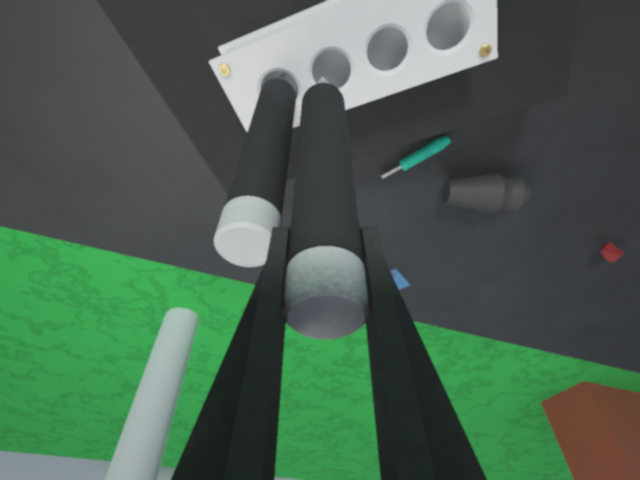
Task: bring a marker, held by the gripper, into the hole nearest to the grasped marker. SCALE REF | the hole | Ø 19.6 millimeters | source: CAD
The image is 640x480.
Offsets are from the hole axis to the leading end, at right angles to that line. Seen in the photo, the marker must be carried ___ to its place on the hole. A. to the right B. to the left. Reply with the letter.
A

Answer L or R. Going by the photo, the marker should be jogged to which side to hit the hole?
R

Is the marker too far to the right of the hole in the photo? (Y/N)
N
